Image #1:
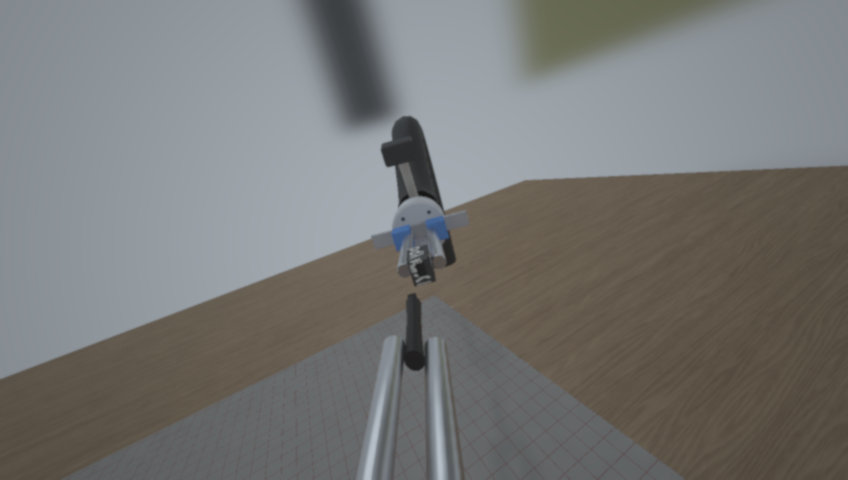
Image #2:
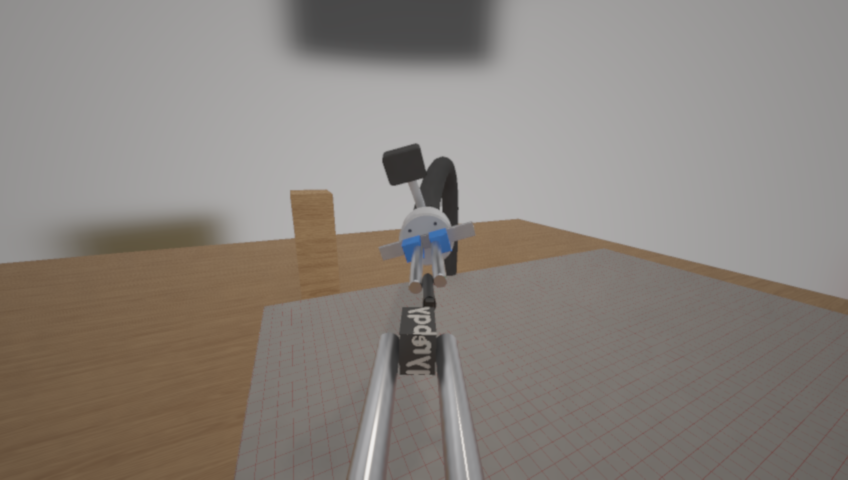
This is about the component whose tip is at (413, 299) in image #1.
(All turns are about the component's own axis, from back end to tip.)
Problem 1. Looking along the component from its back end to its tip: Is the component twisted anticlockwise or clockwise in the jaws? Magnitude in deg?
anticlockwise, 18°
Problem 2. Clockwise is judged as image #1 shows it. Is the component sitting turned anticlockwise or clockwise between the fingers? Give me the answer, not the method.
anticlockwise
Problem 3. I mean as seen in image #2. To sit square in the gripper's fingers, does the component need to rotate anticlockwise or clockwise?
anticlockwise
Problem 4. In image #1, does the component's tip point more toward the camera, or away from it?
away
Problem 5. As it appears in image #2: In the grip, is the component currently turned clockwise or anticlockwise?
clockwise
